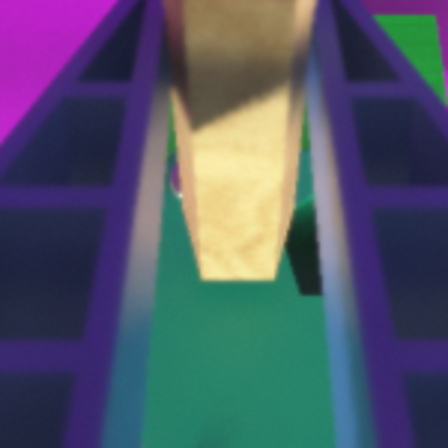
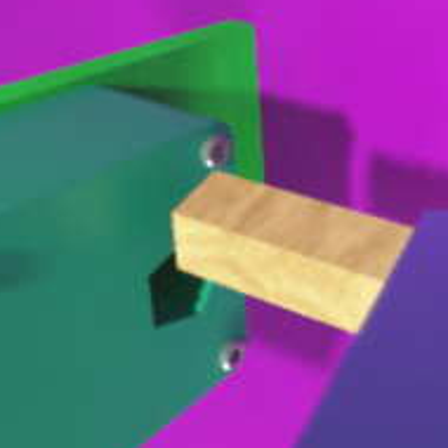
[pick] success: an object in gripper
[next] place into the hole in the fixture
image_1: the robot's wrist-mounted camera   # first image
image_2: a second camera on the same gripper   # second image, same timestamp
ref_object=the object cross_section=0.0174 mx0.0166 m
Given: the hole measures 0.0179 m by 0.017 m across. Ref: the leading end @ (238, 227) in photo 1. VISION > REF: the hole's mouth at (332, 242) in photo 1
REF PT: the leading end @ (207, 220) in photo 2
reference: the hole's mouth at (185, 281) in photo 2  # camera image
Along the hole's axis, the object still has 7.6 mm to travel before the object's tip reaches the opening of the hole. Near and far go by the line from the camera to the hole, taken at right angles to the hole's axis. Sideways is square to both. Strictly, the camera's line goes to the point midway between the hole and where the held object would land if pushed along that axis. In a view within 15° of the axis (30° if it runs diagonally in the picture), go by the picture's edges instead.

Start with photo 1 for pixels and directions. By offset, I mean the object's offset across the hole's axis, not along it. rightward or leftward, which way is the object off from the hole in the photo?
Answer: leftward
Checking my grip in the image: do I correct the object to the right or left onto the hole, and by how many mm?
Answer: Right, 15.0 mm
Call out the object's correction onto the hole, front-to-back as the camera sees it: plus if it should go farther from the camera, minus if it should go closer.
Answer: +2.4 mm
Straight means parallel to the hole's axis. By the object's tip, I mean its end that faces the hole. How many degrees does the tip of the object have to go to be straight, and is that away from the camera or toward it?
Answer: 3°, away from the camera
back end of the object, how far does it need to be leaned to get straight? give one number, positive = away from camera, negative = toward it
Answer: -3°
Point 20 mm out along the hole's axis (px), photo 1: (342, 200)
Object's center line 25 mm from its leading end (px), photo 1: (238, 159)
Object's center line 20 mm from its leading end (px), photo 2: (297, 250)
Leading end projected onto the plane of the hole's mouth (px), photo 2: (177, 209)
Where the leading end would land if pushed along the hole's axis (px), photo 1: (238, 242)
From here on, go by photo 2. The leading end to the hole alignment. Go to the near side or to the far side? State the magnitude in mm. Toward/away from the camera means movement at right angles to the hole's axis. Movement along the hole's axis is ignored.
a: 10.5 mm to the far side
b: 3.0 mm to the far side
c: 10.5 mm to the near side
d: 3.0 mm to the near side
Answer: a
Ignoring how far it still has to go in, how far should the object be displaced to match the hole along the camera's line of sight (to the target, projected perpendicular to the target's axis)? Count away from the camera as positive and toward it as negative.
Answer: +10.5 mm
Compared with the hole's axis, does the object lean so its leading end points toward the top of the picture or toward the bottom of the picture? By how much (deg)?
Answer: Down, 2 deg
